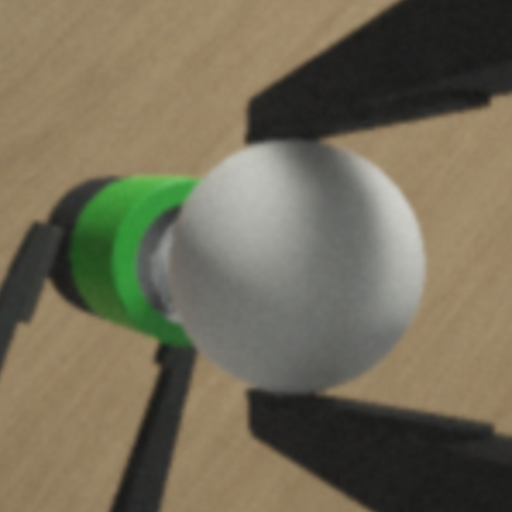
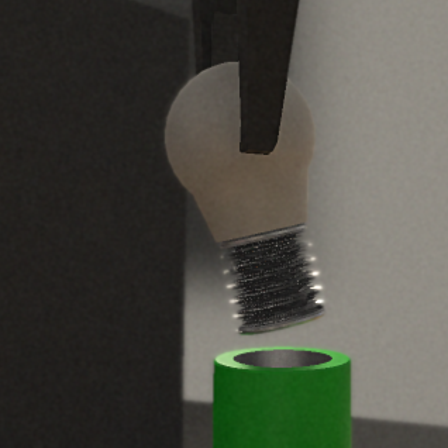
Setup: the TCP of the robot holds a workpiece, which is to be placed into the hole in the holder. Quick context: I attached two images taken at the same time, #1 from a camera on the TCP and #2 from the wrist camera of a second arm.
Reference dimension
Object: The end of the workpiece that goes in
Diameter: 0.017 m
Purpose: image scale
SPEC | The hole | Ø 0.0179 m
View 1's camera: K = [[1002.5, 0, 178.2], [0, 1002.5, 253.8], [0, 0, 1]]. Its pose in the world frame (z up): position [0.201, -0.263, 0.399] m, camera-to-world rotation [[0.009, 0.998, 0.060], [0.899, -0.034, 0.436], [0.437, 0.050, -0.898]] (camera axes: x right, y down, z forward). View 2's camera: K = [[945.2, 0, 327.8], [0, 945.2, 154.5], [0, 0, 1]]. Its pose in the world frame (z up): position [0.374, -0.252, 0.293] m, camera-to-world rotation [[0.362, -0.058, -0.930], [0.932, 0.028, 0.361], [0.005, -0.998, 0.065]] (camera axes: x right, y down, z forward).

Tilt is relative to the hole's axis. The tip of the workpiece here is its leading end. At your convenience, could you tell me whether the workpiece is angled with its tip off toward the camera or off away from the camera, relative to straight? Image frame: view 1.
Away

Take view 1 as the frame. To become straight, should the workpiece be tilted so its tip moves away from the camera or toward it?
It should be tilted so its tip moves toward the camera.

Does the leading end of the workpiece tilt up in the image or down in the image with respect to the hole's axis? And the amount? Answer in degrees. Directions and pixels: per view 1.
down, 3°

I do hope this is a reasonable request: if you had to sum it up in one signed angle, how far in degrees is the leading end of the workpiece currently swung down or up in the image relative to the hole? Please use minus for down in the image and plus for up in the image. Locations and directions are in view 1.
-3°
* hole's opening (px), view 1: (191,262)
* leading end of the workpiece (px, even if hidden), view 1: (209,268)
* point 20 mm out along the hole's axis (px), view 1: (259,276)
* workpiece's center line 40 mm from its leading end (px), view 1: (311,266)
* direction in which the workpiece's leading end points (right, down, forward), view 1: [-0.23, 0.02, 0.97]
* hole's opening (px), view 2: (282,358)
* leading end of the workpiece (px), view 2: (282,324)
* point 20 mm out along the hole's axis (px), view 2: (283,246)
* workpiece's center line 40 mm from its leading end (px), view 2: (234,108)
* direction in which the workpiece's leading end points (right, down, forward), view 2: [0.22, 0.97, -0.05]
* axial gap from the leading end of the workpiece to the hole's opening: 6.1 mm
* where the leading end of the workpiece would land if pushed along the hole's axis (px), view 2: (282,358)
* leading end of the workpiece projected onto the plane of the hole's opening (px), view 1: (190,264)

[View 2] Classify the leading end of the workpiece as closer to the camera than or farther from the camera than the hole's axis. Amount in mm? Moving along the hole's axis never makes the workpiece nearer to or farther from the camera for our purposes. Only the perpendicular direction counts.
closer, 0.3 mm

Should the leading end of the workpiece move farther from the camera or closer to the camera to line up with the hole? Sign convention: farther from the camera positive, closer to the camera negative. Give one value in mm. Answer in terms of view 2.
0.3

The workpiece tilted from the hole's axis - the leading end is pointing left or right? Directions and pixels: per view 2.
right

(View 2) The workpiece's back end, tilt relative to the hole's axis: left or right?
left
